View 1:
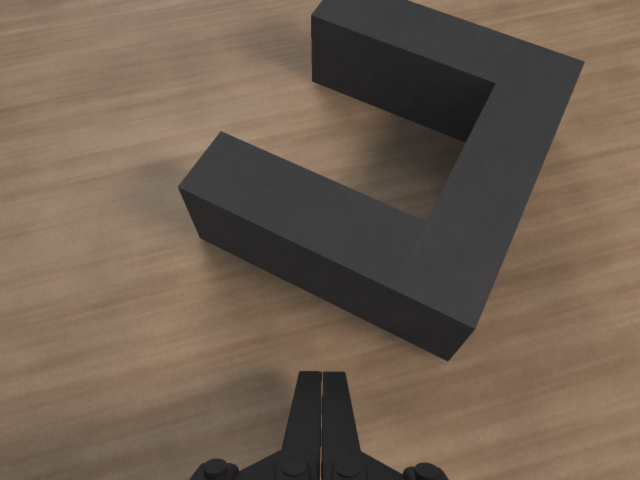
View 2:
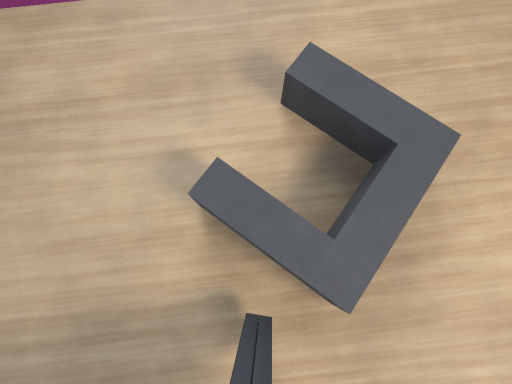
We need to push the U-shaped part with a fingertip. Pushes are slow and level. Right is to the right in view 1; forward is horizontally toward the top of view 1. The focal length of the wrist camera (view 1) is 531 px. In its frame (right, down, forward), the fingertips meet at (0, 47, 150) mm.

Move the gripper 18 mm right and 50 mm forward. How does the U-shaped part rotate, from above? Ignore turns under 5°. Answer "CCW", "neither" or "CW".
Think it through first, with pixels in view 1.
The push goes from (321, 408) to (377, 248).
In view 1, it goes mostly up.
The center of mass is at (411, 160). Projected to the push's height, it's at (410, 165).
The push's line passes through the center of mass.
Pushing up, through the center of mass, slides it with almost no turn.
Answer: neither
